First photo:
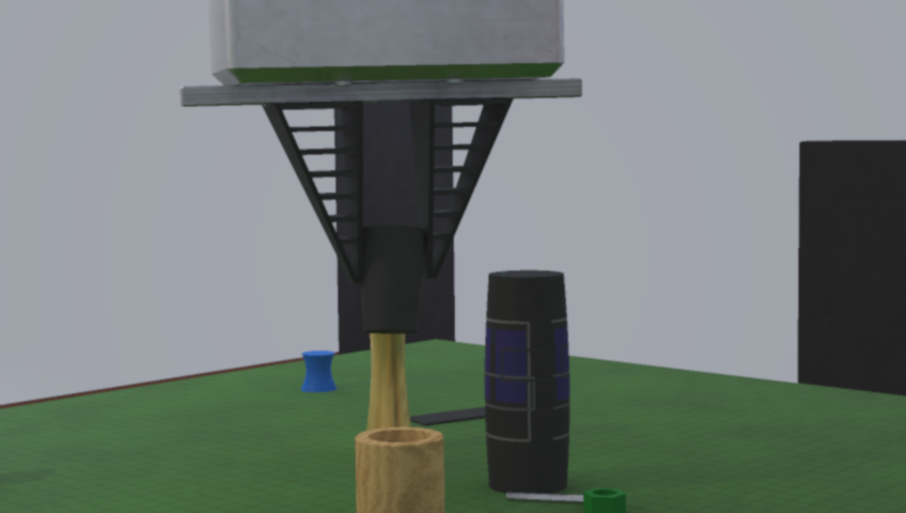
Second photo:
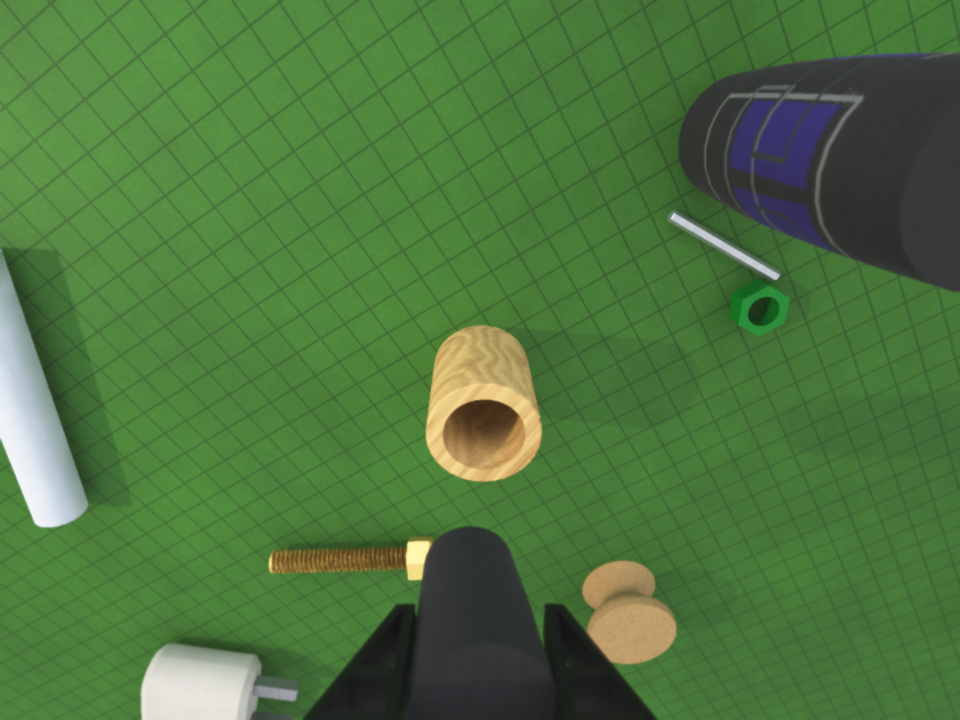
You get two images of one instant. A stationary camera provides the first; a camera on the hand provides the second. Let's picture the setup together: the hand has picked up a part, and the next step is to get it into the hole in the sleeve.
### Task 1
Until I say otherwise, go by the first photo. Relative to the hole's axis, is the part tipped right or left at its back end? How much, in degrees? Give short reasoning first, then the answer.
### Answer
Tip at (391, 331)
30 mm back along its center line: (391, 236)
If it were straight, that would be at (389, 235)
The difference has a component of 2.1 px right
At about 3.22 px/mm, that's 2.1 / 3.22 = 0.7 mm
Its back end leans asin(0.7 / 30) = 1° that way, so its tip points left
Final answer: 1 degree right

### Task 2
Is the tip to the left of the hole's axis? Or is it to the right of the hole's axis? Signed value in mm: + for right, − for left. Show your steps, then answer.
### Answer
Tip at (391, 331), hole at (399, 435)
Gap along the axis ≈ 34.3 mm
Pushed straight in, it lands at (392, 440)
Its miss has a component of 6.8 px left
Scale that way ≈ 3.18 px/mm
Offset = 6.8 / 3.18 = 2.1 mm
Final answer: -2.1

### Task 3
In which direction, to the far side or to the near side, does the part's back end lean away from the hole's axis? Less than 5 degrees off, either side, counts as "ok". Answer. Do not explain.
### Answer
far side

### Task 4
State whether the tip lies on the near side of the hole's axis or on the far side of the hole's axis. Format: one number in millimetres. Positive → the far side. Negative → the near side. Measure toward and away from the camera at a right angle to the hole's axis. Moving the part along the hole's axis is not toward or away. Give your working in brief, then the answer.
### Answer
The first photo: tip at (391, 331), hole at (399, 435)
The second photo: tip at (468, 565), hole at (484, 435)
Let g be the gap along the axis, d the offset away from the first photo's camera, and s the offset to the right in the first photo
s ≈ -2.1 mm
In the first photo it looks 32.0 mm out along the axis: 0.98 g + 0.2 d = 32.0
In the second photo it looks 24.5 mm out along the axis: 0.55 g - 0.81 d + 0.22 s = 24.5
Solving: g = 34.2 mm, d = -7.6 mm
Final answer: -7.6
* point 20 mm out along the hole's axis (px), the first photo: (398, 373)
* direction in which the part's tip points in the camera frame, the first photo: [0.00, 0.99, -0.13]
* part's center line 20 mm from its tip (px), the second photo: (476, 642)
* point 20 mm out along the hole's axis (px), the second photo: (486, 488)
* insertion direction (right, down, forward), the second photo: [-0.02, -0.43, 0.90]
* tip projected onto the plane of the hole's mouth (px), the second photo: (468, 459)

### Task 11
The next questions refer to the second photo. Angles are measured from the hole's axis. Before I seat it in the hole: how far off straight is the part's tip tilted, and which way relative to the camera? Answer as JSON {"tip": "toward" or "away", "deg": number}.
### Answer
{"tip": "away", "deg": 11}
